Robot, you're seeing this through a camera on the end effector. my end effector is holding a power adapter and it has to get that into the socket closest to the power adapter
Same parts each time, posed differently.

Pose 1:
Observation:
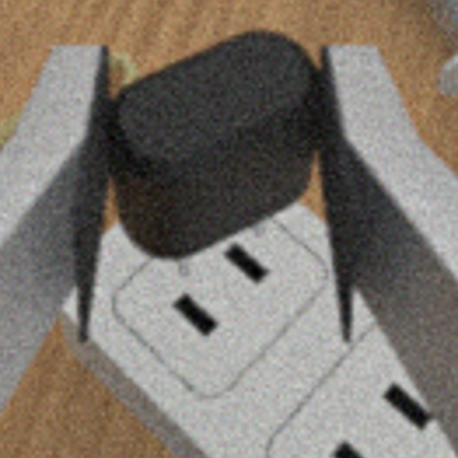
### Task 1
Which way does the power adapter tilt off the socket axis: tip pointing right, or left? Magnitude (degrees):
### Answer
0.0°
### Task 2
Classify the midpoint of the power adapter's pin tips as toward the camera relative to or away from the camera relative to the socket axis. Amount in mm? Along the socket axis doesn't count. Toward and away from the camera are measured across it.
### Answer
4.7 mm toward
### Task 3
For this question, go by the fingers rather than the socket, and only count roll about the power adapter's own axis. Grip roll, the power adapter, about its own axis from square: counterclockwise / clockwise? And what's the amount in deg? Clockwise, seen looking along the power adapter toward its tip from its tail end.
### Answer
28.1° counterclockwise
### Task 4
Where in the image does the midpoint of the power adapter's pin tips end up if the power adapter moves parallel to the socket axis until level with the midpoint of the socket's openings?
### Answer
[214, 315]

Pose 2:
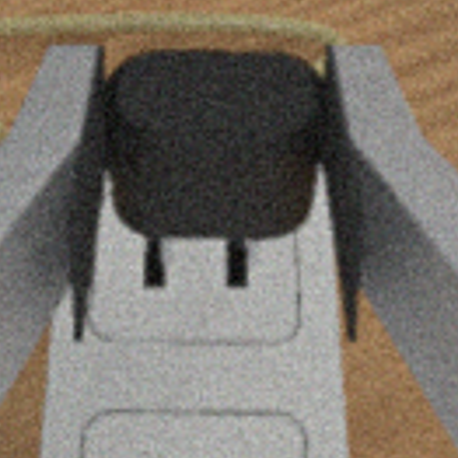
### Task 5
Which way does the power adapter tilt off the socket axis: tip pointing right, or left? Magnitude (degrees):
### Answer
0.0°
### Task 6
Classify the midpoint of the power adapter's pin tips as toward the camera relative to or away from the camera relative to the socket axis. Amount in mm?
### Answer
1.3 mm toward
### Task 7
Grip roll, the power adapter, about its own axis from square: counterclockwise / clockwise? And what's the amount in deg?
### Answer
0.0°
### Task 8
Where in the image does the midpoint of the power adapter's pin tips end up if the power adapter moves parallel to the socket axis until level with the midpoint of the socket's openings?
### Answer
[209, 271]

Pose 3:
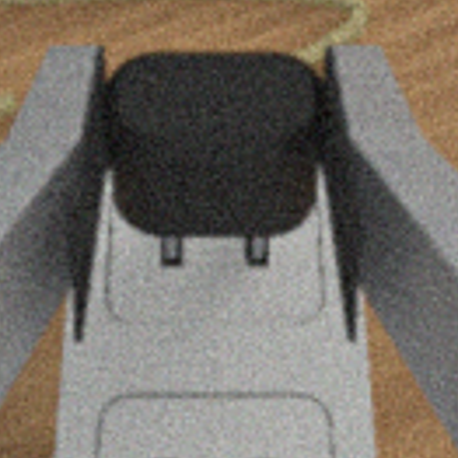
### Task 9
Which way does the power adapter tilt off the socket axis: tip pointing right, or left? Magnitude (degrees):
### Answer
0.0°
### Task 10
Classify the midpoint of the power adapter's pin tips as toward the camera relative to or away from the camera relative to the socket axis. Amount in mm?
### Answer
0.0 mm
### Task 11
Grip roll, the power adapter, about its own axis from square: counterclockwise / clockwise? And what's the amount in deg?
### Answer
0.0°
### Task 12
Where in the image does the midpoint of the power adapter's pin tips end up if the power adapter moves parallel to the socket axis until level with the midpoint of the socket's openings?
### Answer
[214, 240]

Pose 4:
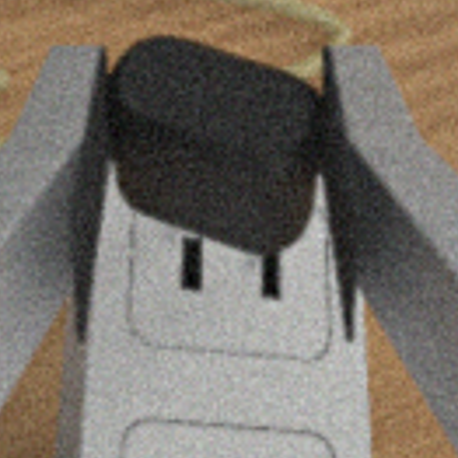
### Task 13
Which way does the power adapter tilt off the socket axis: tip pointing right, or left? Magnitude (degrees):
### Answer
16.9° right
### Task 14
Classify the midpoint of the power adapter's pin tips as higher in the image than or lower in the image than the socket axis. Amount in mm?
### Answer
2.5 mm higher
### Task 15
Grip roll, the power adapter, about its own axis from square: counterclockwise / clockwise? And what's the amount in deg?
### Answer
21.3° clockwise
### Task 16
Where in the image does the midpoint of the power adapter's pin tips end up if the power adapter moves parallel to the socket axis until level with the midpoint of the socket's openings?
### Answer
[205, 249]

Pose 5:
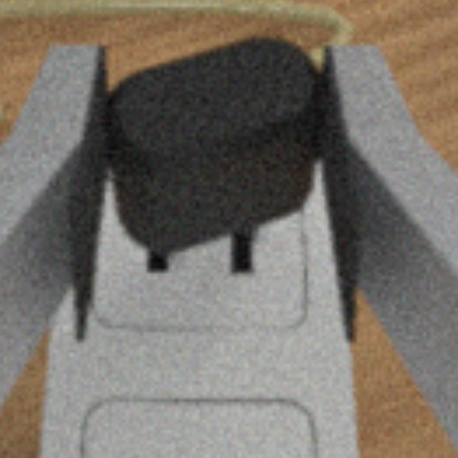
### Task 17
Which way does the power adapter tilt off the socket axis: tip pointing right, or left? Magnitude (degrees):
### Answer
1.6° right
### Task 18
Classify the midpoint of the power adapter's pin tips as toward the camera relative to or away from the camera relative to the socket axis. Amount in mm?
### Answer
0.3 mm away
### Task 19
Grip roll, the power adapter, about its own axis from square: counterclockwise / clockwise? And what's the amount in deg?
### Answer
19.1° counterclockwise
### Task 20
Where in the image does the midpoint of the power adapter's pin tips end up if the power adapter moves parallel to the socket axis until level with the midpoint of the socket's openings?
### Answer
[214, 247]

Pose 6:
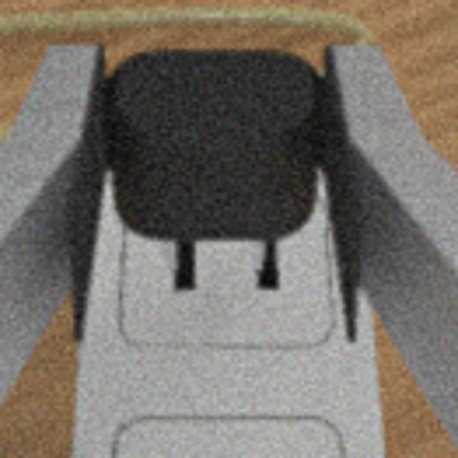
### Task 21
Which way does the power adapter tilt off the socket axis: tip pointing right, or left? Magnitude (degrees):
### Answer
0.0°
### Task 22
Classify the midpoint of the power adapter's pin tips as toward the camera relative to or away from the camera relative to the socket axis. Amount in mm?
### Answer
0.1 mm toward
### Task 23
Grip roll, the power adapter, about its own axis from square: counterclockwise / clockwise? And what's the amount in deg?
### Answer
0.0°
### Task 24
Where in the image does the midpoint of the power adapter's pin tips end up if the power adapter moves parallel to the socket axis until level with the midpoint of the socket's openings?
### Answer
[214, 265]

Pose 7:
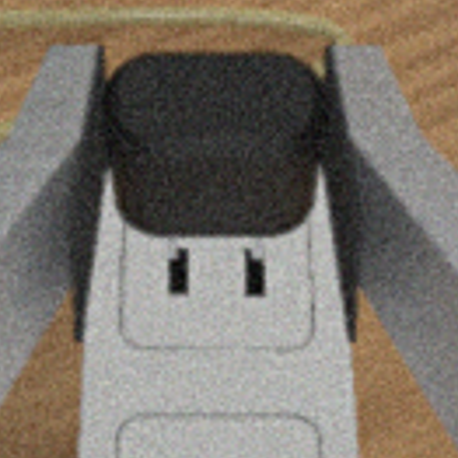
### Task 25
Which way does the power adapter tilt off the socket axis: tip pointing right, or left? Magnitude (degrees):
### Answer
4.1° right
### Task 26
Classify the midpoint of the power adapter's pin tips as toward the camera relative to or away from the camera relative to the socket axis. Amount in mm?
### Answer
3.0 mm toward
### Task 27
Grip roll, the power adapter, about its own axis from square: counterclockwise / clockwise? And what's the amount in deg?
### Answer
0.0°
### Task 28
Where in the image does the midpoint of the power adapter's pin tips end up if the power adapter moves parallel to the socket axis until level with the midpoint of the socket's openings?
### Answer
[206, 287]

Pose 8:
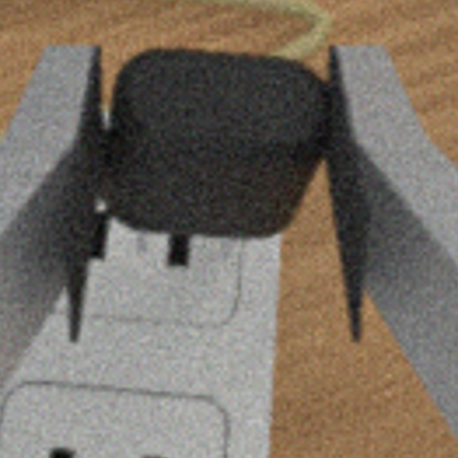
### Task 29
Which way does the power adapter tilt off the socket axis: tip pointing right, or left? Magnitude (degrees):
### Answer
8.5° left
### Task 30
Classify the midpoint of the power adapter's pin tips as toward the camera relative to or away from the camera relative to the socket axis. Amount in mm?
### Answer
1.8 mm toward
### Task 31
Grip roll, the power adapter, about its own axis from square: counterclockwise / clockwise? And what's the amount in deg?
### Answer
0.1° clockwise
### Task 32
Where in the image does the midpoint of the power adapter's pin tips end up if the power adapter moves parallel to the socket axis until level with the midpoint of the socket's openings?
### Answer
[183, 245]
